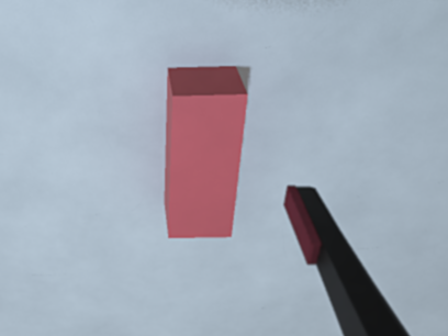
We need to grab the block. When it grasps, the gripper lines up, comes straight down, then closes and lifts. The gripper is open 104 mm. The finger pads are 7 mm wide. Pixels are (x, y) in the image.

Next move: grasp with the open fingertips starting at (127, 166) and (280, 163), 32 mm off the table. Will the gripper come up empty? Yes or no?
No
